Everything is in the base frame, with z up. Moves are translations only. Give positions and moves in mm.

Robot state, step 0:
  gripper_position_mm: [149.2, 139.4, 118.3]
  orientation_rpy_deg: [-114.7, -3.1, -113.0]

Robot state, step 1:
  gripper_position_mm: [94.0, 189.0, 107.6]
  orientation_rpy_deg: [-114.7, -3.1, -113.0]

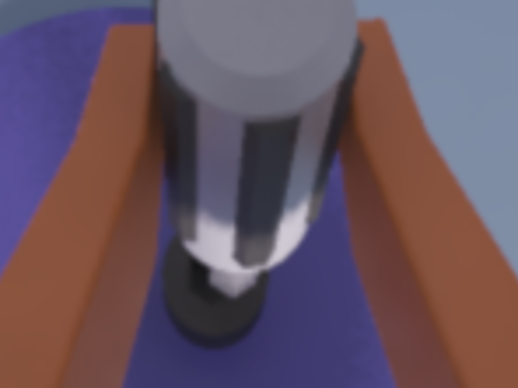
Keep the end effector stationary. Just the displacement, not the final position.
[0.0, 0.0, 0.0]
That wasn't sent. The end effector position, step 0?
[149.2, 139.4, 118.3]
